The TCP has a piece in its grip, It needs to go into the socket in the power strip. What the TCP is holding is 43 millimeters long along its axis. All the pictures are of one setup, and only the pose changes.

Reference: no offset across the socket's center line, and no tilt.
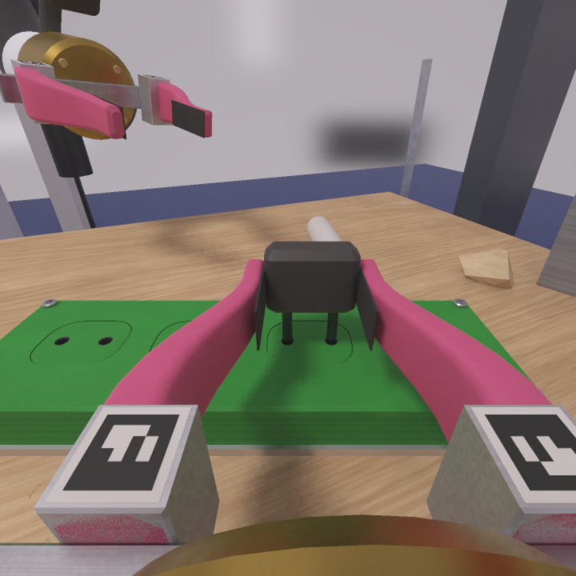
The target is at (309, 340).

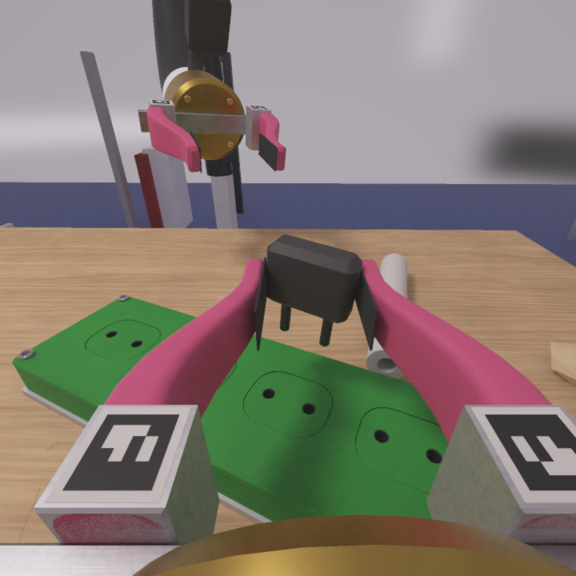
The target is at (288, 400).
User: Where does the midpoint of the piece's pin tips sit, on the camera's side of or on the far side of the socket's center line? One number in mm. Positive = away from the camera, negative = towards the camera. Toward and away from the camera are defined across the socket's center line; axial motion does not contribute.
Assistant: 16.2
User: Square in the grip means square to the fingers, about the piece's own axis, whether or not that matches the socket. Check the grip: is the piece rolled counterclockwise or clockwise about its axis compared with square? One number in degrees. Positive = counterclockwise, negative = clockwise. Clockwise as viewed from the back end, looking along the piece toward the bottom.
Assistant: -25
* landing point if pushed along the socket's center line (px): (303, 373)

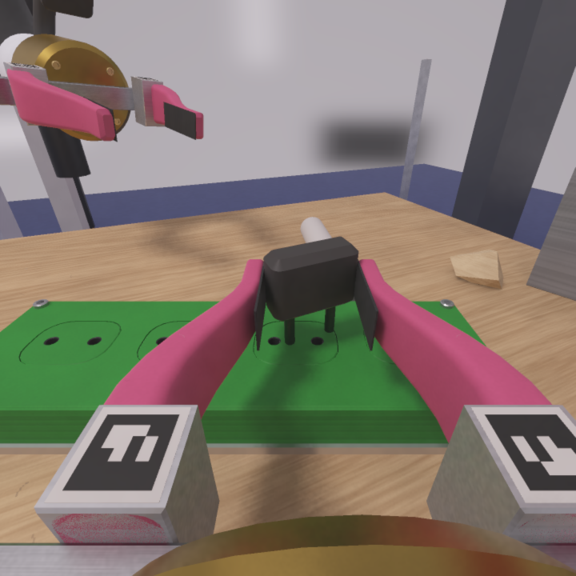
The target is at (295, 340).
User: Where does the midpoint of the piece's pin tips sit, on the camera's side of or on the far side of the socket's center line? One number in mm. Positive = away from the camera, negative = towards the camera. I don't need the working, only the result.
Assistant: 0.3
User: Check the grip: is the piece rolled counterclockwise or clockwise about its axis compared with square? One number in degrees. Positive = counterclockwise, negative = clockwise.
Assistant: 24
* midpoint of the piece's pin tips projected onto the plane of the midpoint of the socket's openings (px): (309, 340)
